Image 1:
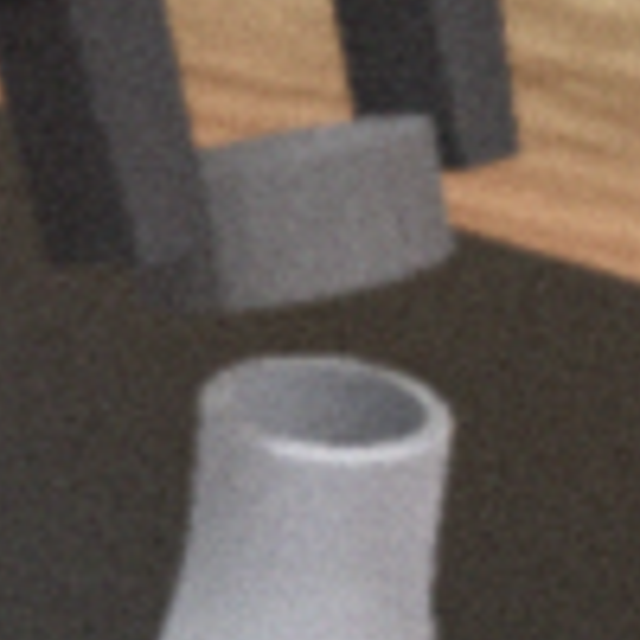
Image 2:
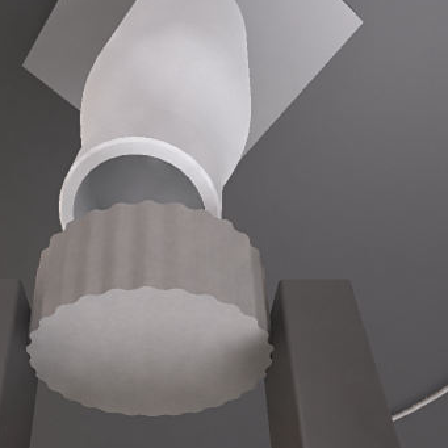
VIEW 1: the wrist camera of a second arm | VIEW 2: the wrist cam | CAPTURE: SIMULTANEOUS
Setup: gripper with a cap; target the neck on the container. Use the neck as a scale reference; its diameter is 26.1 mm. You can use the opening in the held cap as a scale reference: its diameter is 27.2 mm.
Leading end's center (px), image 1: (297, 273)
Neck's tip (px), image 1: (327, 403)
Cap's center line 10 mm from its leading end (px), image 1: (278, 177)
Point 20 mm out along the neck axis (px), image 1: (346, 223)
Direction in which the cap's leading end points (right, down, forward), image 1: [0.21, 0.93, 0.30]
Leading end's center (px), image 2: (151, 284)
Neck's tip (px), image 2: (139, 220)
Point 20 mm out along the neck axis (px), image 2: (121, 290)
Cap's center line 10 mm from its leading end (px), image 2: (150, 343)
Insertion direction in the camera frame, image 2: [0.09, -0.65, 0.76]
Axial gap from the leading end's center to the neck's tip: 14.1 mm
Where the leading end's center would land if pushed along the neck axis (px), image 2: (160, 237)
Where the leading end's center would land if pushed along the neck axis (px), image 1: (285, 400)
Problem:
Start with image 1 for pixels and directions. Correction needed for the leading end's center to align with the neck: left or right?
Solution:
Right
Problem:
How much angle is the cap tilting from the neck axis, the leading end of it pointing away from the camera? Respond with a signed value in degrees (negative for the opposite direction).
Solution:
-10
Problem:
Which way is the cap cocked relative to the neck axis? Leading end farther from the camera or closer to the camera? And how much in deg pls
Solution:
Closer, 10°
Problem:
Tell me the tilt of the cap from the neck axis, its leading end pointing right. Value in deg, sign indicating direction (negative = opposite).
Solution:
16
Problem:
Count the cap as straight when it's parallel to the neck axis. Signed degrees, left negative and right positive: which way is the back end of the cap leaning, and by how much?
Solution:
-16°
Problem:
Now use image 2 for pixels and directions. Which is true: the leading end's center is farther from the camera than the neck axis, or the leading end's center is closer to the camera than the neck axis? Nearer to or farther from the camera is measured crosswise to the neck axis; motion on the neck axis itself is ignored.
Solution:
Farther
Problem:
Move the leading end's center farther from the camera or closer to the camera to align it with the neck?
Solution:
Closer
